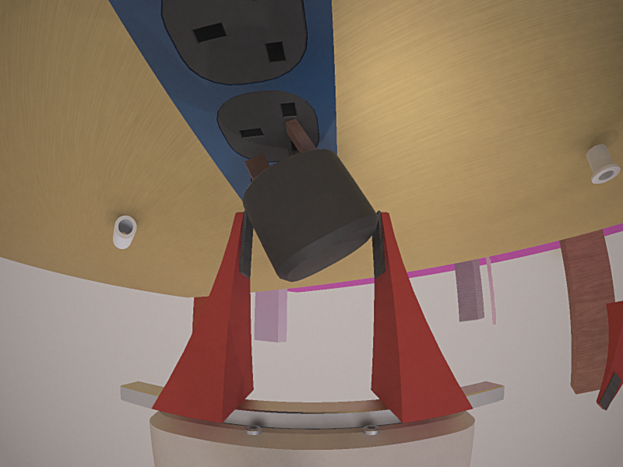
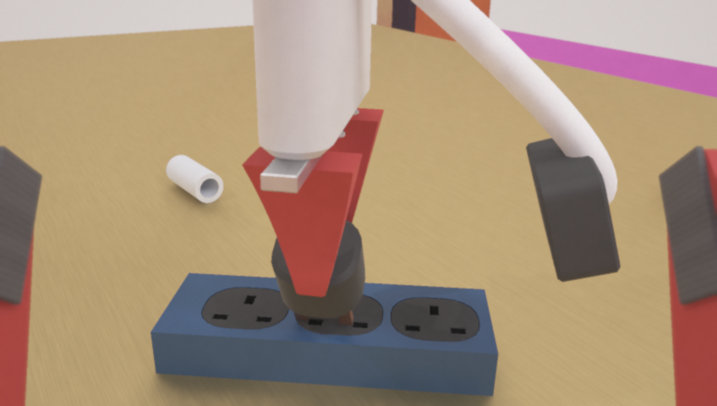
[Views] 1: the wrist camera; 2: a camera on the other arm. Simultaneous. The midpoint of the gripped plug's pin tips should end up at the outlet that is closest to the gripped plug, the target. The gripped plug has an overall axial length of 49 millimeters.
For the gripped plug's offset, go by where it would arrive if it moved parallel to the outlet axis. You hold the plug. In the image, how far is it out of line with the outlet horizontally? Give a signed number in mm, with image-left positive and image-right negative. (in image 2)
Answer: +5.9 mm
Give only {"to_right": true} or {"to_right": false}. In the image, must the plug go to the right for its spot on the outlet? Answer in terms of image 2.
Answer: {"to_right": true}
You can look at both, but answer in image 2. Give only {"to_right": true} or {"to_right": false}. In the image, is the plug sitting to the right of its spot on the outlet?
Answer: {"to_right": false}
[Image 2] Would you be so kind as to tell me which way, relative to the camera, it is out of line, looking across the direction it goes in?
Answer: Away from the camera
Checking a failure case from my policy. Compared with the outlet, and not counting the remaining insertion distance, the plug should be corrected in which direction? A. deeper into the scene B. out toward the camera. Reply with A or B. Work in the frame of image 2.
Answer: B
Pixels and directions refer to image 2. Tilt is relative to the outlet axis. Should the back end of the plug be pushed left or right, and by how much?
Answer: Right, 6°
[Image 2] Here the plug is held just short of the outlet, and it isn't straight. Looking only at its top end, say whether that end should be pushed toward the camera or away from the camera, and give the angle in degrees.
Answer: Away from the camera, 28°
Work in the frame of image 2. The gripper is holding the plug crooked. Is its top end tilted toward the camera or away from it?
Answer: toward
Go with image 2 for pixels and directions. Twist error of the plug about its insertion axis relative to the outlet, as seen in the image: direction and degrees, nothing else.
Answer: clockwise 5°
